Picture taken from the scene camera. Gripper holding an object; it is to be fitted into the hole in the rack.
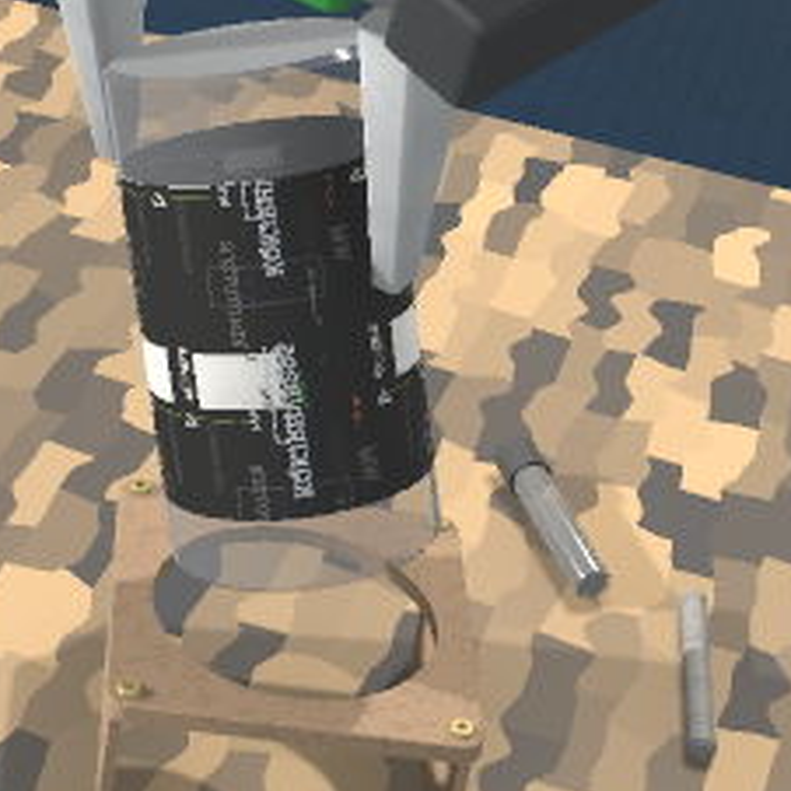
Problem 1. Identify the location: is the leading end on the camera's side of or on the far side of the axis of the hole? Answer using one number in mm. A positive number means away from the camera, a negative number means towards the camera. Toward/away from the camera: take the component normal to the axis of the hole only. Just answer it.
-5.6

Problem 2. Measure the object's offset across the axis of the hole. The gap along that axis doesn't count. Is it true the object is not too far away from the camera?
Yes

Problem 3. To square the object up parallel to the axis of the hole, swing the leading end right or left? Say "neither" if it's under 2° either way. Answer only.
Left

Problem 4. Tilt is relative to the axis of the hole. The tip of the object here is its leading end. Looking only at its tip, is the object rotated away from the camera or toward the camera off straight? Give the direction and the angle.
Toward the camera, 12.4°

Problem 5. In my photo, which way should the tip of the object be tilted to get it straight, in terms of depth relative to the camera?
Away from the camera

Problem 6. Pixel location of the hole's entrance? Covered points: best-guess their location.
[294, 608]

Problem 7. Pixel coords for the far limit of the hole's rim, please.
[308, 529]

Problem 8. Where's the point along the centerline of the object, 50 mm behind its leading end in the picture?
[281, 347]

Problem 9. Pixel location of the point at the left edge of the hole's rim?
[153, 581]

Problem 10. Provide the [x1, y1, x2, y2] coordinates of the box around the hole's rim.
[153, 525, 436, 700]

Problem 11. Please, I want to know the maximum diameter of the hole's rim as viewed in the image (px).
288 px

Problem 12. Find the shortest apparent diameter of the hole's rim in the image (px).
168 px

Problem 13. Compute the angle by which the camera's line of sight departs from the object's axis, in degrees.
69.1°

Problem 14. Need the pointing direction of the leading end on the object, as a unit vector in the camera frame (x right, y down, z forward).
[0.15, 0.96, 0.23]

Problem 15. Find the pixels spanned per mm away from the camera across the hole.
2.4

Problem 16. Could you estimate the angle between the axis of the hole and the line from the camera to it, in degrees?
54.4°

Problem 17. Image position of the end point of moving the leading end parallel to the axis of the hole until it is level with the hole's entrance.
[293, 622]

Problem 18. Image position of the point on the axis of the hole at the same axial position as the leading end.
[308, 530]
